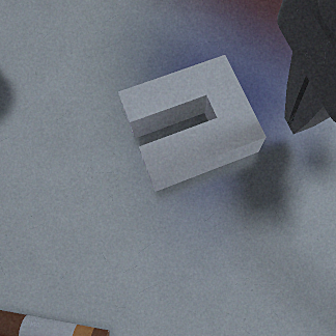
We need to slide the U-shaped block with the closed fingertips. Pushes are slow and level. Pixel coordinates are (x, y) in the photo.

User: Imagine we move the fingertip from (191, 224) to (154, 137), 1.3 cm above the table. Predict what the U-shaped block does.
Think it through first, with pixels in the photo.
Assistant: In the photo, it goes mostly up.
The center of mass is at (194, 121).
The push's line passes left of the center of mass.
Pushing up, left of the center of mass, turns it clockwise.
Answer: It slides, and turns clockwise by about 35° (seen from above).
